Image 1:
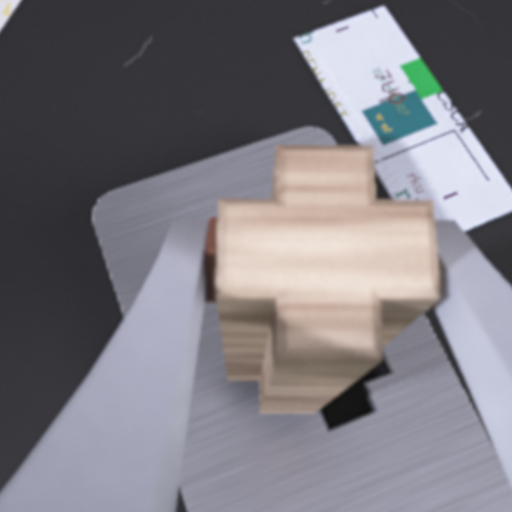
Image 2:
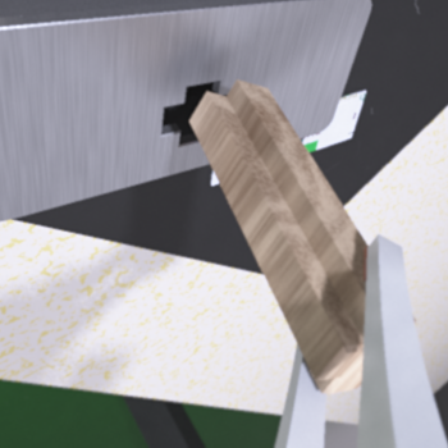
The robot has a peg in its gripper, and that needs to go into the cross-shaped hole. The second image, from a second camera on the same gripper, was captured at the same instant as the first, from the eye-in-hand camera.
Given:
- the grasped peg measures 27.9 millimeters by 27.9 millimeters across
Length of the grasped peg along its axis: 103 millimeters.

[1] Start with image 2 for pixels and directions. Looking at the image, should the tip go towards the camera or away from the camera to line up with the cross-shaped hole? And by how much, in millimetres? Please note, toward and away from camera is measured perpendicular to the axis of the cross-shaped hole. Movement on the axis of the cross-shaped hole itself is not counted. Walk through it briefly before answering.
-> Image 2: tip at (232, 112), cross-shaped hole at (200, 114)
Image 1: tip at (285, 353), cross-shaped hole at (330, 367)
Let g be the gap along the axis, d the offset away from image 2's camera, and s the offset to the right in image 2
s ≈ 9.3 mm
In image 2 it looks 5.7 mm out along the axis: 0.77 g + 0.64 d - 0.02 s = 5.7
In image 1 it looks 0.4 mm out along the axis: 0.3 g + 0.9 d + 0.3 s = 0.4
Solving: g = 13.6 mm, d = -7.2 mm
So: away, 7.2 mm
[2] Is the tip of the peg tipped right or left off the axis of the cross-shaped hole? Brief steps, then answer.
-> Tip at (232, 112)
50 mm back along its center line: (288, 213)
If it were straight, that would be at (311, 211)
The difference has a component of 19.8 px left
At about 3.26 px/mm, that's 19.8 / 3.26 = 6.1 mm
Its tail end leans asin(6.1 / 50) = 7° that way, so its tip points right
So: right
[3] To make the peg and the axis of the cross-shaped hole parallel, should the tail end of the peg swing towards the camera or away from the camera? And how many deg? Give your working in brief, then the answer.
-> Tip at (232, 112)
50 mm back along its center line: (288, 213)
If it were straight, that would be at (311, 211)
The difference has a component of 10.2 px towards the camera
At about 1.47 px/mm, that's 10.2 / 1.47 = 6.9 mm
Its tail end leans asin(6.9 / 50) = 8° that way, so its tip points away from the camera
So: away, 8°
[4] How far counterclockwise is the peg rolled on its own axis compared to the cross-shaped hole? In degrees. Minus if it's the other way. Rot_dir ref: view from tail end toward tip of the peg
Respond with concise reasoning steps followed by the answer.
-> Across its tip, its midline runs from (215, 139) to (249, 84)
Matched to the cross-shaped hole, that would run from (227, 140) to (237, 83)
So it's rolled about 21° clockwise
So: -21
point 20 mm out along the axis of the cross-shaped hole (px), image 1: (336, 342)
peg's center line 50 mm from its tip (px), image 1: (299, 318)
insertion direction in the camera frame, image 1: [0.00, 0.50, 0.87]
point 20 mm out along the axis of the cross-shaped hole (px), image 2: (227, 149)
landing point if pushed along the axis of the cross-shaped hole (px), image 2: (213, 88)
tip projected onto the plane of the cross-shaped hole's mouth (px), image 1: (284, 371)
